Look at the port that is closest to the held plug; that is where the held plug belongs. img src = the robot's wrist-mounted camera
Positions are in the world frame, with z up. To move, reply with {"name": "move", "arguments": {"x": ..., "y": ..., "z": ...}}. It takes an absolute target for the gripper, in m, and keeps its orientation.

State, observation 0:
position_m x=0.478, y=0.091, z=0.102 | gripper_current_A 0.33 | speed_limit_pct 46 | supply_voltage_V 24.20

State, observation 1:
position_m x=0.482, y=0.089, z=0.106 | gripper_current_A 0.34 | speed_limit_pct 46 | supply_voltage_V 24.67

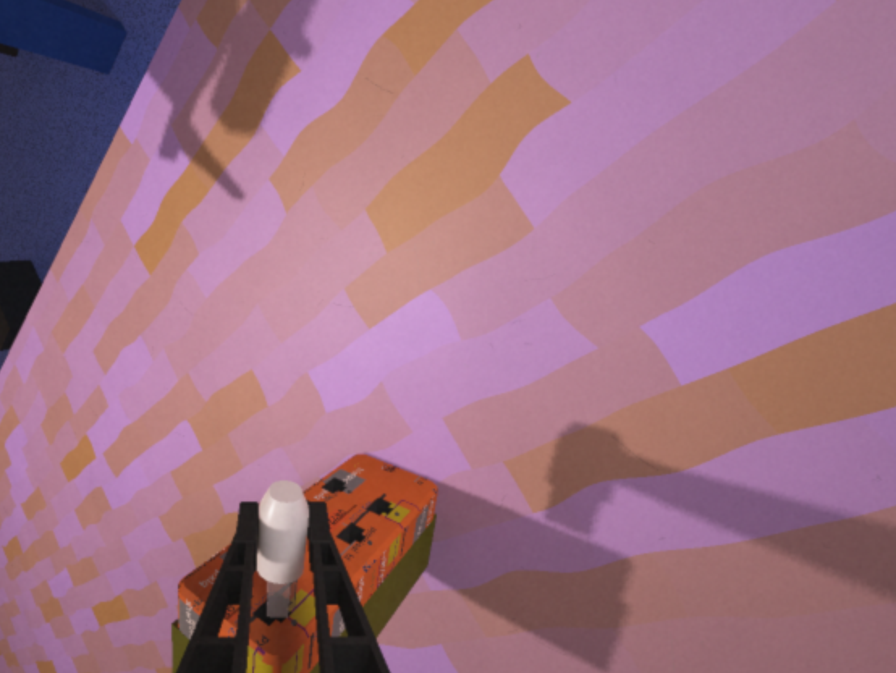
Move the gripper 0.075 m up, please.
{"name": "move", "arguments": {"x": 0.482, "y": 0.089, "z": 0.181}}
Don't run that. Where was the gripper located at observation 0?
x=0.478, y=0.091, z=0.102
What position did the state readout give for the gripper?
x=0.482, y=0.089, z=0.106
